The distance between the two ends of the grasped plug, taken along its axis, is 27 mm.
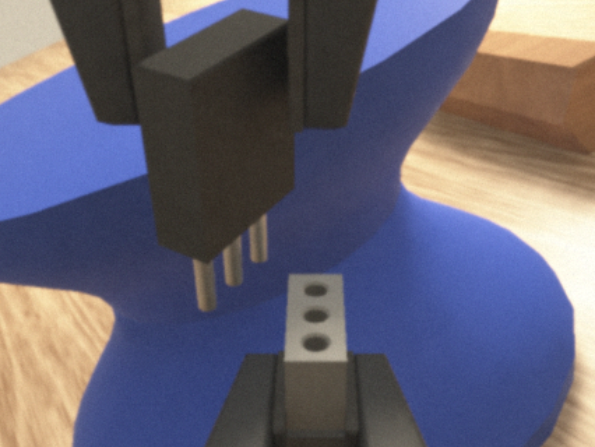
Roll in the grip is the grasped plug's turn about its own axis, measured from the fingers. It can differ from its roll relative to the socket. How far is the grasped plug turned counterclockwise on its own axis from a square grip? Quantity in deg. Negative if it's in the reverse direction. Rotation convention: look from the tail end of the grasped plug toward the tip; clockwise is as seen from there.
-30
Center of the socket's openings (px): [315, 314]
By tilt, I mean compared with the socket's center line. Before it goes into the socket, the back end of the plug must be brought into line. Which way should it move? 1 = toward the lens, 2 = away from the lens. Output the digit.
2
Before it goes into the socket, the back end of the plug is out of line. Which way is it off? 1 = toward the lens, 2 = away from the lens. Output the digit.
1
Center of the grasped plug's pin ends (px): [234, 280]
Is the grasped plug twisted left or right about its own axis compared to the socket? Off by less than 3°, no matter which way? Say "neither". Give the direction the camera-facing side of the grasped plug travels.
Left
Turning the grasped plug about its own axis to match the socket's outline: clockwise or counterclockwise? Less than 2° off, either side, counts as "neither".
Counterclockwise
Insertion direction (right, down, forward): [0.00, 0.80, 0.60]
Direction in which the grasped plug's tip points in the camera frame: [-0.02, 0.73, 0.68]
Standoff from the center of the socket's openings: 2 mm
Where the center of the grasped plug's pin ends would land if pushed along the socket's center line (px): [235, 292]
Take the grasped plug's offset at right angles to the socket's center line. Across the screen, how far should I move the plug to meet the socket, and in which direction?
9 mm to the right
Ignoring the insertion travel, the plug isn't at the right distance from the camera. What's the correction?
Bring it closer to the camera.
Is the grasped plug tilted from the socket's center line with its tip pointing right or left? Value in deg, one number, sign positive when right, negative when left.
-1
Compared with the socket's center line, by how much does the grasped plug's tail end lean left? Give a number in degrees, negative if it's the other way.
-1
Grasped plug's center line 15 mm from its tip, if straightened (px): [224, 156]
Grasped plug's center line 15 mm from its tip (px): [226, 163]
